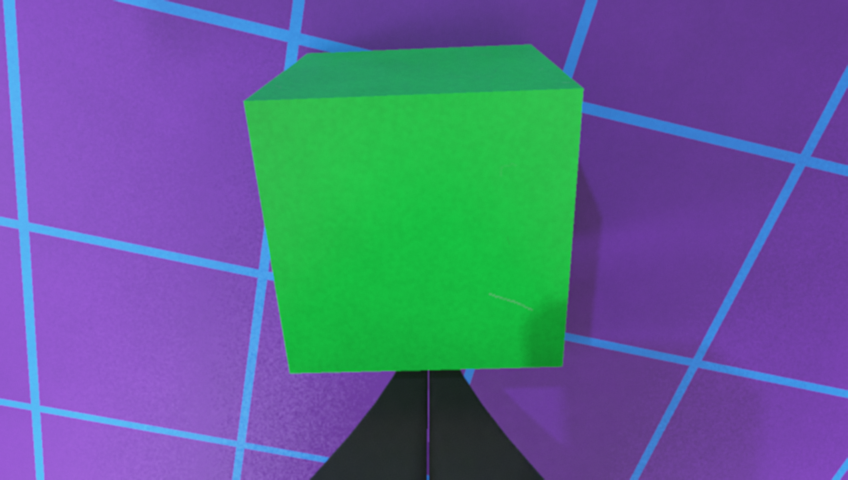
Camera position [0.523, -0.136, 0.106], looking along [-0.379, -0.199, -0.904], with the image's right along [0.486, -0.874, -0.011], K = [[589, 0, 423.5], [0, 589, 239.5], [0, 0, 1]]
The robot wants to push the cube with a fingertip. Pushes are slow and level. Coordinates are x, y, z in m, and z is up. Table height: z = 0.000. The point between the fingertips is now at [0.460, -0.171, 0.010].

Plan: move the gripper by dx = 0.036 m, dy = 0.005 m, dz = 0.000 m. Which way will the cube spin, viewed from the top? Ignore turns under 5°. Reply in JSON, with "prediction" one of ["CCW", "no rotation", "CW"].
{"prediction": "CCW"}

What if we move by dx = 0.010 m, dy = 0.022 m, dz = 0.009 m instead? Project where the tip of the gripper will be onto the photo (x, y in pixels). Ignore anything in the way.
[347, 297]

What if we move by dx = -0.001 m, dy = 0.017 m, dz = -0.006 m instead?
[353, 311]

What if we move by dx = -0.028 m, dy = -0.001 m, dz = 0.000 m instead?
[371, 453]
